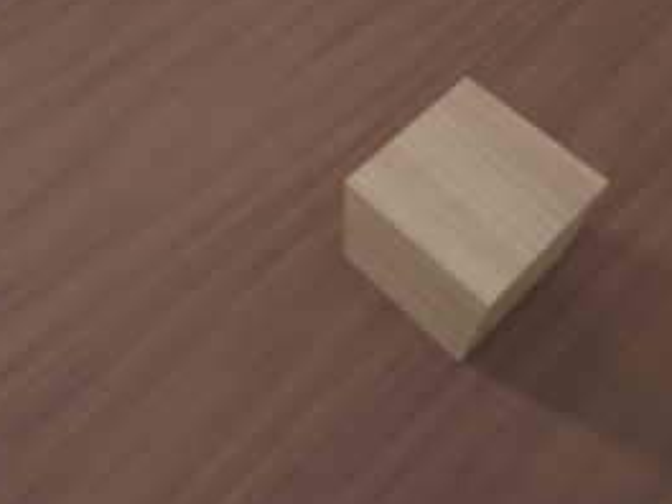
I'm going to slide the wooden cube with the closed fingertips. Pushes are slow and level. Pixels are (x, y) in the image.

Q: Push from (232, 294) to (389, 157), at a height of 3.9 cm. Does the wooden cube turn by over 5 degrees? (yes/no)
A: yes
